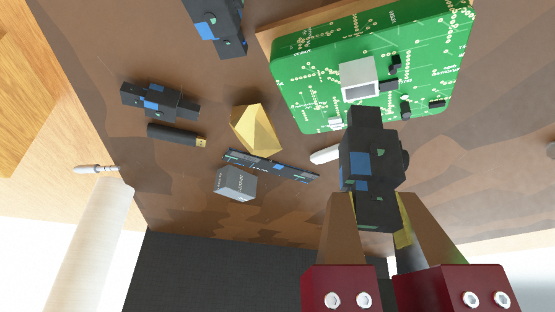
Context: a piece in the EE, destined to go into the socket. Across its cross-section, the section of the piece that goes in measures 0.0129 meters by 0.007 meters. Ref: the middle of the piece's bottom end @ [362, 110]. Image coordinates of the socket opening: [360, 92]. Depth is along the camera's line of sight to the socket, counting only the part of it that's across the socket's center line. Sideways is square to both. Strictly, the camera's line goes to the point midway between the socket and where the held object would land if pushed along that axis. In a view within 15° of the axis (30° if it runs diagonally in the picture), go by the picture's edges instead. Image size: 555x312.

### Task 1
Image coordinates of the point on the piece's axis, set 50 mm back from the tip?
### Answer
[374, 220]
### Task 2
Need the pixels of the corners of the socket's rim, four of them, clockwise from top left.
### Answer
[344, 89], [374, 83], [375, 94], [346, 100]
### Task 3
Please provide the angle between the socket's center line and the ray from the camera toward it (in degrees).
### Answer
47.8 deg
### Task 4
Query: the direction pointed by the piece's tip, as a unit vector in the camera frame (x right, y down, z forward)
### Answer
[0.08, -0.87, 0.48]
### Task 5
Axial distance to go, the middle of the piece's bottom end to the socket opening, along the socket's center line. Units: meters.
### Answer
0.0139 m
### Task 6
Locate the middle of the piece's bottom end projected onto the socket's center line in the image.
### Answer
[363, 114]
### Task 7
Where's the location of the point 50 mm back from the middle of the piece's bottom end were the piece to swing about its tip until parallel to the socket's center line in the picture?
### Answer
[378, 220]
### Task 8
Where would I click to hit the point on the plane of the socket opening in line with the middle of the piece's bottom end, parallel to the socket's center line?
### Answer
[359, 87]
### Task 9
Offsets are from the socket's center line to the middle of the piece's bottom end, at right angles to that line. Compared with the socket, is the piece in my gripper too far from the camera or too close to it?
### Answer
It's too close to the camera.
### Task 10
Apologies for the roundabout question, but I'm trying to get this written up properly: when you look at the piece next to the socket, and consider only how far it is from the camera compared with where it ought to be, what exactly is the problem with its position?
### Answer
It's too close to the camera
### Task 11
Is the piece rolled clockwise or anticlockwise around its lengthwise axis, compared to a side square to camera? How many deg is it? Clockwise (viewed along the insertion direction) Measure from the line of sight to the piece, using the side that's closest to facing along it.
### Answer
Clockwise, 21.2 deg
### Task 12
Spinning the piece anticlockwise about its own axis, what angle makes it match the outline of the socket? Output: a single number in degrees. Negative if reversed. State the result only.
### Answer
+21.9
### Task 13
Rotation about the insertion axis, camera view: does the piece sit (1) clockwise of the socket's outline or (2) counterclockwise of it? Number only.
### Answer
1
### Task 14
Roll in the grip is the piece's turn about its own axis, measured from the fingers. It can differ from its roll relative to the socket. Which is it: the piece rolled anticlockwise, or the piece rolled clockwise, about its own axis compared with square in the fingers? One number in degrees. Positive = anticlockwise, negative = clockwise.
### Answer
-0.2
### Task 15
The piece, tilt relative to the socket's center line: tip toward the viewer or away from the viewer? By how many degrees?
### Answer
0.0 deg
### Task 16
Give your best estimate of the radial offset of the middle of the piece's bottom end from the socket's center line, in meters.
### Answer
0.0030 m
